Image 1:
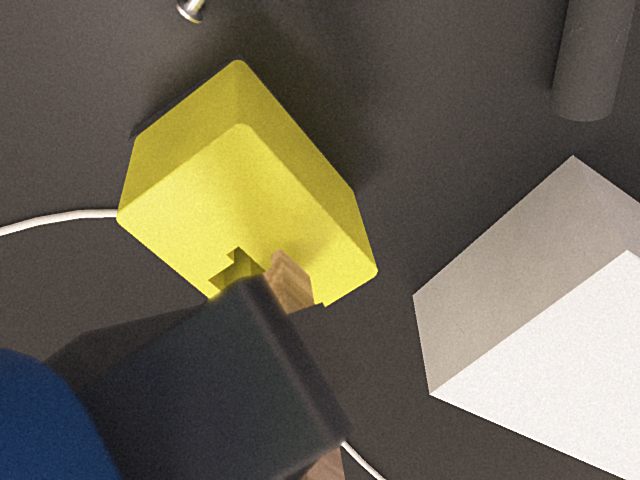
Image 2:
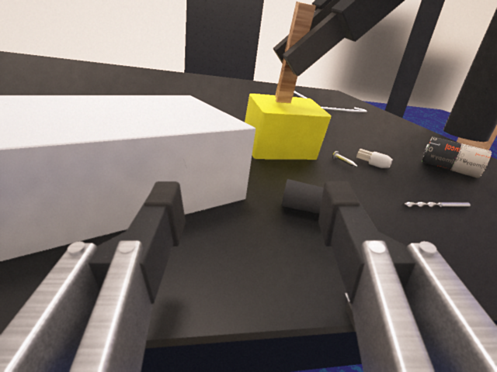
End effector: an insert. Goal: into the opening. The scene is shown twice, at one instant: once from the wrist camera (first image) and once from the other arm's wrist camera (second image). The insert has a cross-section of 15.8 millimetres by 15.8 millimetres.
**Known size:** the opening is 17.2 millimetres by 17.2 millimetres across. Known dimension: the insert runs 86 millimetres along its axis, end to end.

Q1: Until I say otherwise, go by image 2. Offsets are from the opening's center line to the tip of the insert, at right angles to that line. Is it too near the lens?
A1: Yes
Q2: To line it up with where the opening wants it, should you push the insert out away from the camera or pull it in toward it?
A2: Push out
